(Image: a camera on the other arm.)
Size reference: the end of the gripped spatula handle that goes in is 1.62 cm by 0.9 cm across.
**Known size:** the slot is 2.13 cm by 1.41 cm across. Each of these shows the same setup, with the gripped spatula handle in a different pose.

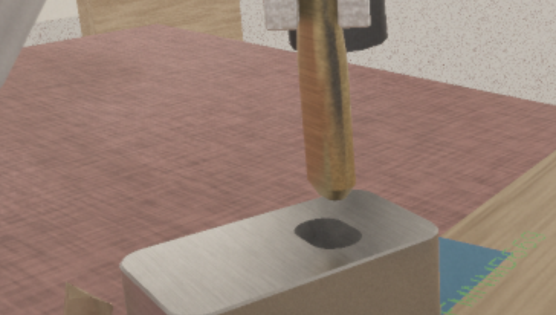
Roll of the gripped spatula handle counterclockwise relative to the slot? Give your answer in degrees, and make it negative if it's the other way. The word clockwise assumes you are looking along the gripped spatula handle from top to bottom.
+0.1

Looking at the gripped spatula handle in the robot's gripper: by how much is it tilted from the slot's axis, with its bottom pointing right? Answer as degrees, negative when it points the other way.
+0.5

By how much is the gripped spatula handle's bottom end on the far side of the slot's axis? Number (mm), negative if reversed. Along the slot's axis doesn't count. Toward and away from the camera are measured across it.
+3.1

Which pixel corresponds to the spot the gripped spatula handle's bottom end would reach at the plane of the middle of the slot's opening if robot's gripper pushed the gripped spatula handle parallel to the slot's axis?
(334, 227)

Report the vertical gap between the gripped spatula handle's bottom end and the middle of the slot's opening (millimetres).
9.6 mm

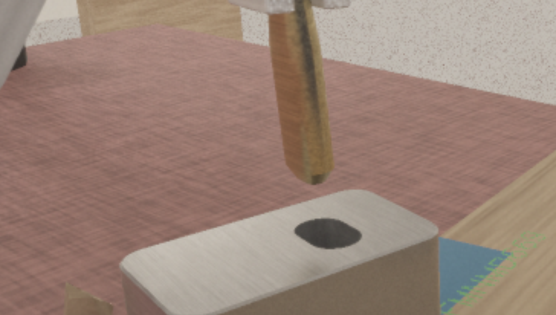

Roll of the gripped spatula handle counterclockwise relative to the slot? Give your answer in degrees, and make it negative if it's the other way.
+2.4

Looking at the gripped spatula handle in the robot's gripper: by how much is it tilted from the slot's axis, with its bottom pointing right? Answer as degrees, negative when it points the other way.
+2.6

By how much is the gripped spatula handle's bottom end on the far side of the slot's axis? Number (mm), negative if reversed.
+5.7

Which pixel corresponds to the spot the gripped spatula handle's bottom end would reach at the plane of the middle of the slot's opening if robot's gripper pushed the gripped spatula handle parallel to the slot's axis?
(314, 225)

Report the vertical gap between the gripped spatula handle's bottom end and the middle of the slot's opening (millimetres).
13.6 mm

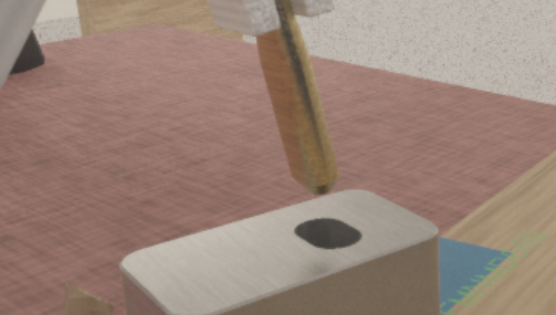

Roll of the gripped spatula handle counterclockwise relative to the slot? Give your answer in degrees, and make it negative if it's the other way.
0.0

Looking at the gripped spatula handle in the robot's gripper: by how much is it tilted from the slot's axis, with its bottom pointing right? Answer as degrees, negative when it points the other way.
+9.5

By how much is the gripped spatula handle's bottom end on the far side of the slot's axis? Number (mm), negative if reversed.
+2.3

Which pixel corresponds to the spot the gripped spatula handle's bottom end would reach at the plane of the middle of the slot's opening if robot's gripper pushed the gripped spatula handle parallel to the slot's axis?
(321, 229)

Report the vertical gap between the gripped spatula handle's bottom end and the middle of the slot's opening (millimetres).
12.0 mm

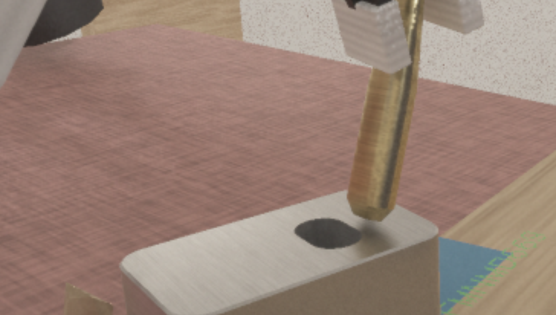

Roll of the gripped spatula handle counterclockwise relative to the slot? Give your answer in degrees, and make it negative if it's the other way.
0.0

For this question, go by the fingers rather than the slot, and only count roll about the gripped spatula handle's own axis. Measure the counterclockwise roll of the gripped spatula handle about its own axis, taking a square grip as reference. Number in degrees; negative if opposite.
+3.7

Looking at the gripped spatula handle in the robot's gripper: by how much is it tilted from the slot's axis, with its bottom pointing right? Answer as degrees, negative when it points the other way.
-14.0

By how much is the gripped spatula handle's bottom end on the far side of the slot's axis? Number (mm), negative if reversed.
+3.6

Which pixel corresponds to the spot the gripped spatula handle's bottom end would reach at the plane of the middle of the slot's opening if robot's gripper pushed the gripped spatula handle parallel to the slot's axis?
(367, 224)

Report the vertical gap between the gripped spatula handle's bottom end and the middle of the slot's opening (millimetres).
2.1 mm

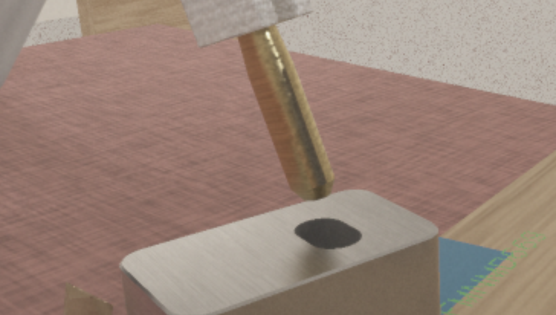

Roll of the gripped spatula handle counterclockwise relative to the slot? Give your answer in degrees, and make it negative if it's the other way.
+1.6

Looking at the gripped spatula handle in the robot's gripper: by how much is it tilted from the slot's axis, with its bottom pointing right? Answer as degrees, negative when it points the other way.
+15.5

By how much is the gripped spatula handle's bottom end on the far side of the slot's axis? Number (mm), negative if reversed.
+6.0

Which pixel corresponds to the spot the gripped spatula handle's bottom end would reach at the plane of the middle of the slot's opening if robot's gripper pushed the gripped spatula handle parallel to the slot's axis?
(319, 224)

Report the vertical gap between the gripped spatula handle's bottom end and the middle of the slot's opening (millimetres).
8.1 mm

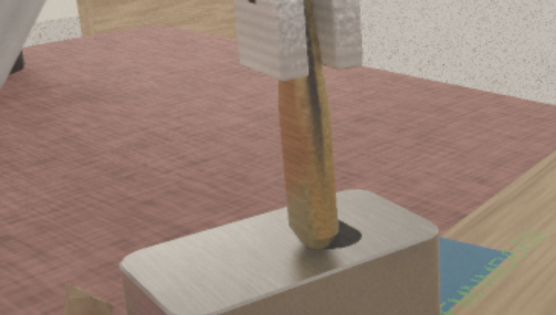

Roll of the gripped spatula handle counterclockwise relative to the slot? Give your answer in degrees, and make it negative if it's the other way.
0.0

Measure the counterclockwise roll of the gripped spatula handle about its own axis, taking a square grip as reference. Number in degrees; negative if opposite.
0.0

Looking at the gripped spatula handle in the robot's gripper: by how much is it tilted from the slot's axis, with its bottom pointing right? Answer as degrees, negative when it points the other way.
+0.3

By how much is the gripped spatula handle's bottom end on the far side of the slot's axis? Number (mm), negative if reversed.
-6.6

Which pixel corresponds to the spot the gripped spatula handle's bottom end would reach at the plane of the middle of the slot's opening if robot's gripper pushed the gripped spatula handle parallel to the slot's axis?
(314, 244)

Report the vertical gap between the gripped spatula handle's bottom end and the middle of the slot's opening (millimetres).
0.9 mm

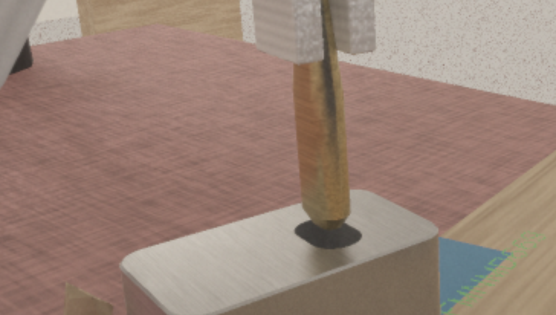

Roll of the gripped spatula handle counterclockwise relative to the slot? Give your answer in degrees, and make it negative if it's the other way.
0.0

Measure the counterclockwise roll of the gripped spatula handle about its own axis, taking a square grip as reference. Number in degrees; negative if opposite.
0.0

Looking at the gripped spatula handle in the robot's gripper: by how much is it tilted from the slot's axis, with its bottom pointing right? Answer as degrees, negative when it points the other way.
0.0

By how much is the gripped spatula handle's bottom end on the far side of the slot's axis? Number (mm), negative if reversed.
0.0

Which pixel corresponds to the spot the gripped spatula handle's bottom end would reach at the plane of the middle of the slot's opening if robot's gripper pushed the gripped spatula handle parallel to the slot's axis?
(327, 232)

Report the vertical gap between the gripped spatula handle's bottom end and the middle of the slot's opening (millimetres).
2.9 mm

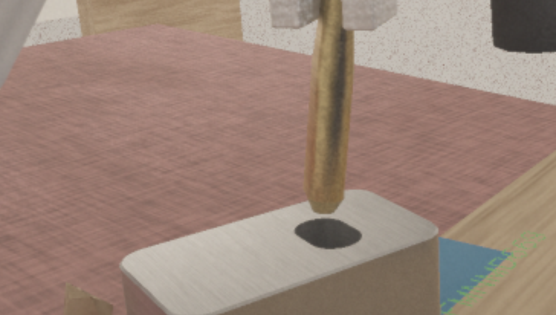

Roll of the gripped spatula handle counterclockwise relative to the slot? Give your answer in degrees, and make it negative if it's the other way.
-22.2

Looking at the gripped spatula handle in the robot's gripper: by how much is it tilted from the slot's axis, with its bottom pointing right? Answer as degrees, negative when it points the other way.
-7.8

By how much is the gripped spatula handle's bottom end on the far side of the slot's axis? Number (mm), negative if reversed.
-11.3

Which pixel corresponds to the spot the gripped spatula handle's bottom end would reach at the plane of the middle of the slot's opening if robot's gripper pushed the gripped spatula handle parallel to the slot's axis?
(325, 251)

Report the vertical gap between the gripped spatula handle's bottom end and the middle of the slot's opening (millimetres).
12.0 mm
